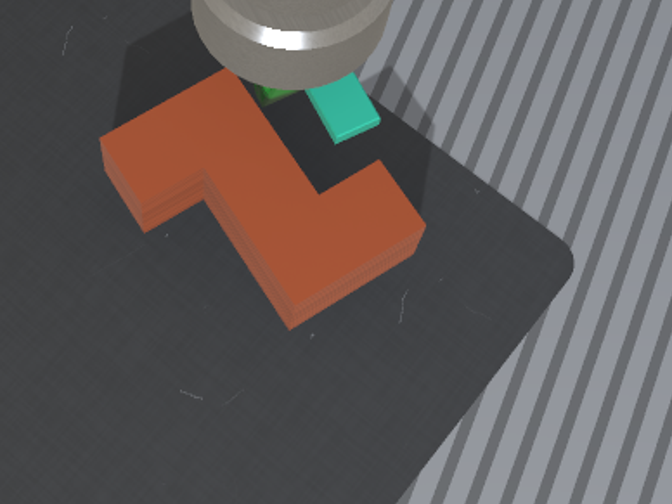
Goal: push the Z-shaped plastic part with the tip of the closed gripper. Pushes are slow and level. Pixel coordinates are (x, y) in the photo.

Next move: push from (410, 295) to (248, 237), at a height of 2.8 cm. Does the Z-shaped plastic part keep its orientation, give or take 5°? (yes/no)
no
